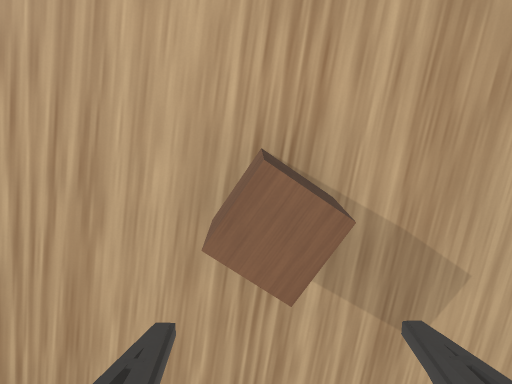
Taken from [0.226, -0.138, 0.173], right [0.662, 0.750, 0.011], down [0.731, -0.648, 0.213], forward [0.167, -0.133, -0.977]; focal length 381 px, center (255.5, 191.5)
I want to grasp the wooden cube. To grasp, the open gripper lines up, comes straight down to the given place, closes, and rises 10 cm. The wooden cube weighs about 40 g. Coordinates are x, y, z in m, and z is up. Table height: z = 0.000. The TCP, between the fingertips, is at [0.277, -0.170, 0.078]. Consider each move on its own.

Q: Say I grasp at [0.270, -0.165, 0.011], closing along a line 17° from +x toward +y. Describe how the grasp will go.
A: It's held firmly, and lifts cleanly.

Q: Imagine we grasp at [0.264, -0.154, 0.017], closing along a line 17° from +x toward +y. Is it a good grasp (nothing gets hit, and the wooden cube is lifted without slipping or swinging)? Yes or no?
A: Yes

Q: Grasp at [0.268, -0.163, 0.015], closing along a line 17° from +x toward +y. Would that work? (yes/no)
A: yes

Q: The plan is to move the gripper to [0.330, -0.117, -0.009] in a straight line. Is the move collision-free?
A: No

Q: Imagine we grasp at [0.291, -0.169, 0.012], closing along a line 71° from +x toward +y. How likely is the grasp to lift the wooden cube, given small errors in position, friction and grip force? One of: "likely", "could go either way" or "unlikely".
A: unlikely

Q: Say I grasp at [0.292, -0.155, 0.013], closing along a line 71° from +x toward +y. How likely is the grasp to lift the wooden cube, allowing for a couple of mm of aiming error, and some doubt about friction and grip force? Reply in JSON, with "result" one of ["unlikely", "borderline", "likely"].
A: {"result": "unlikely"}
